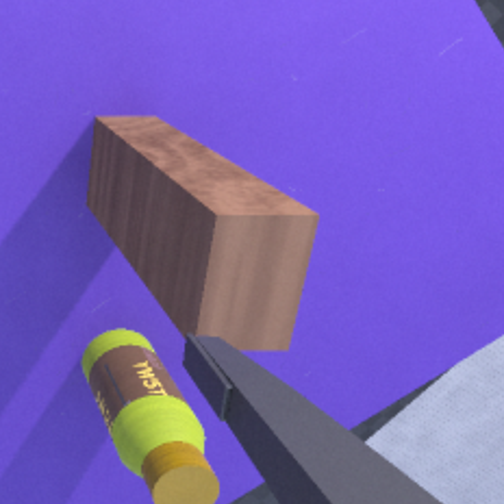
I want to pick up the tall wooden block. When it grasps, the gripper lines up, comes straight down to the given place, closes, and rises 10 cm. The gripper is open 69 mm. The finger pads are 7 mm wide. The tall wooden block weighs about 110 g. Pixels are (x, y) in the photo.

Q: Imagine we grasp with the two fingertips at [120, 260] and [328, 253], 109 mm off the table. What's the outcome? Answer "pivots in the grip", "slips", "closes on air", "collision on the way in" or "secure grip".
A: secure grip
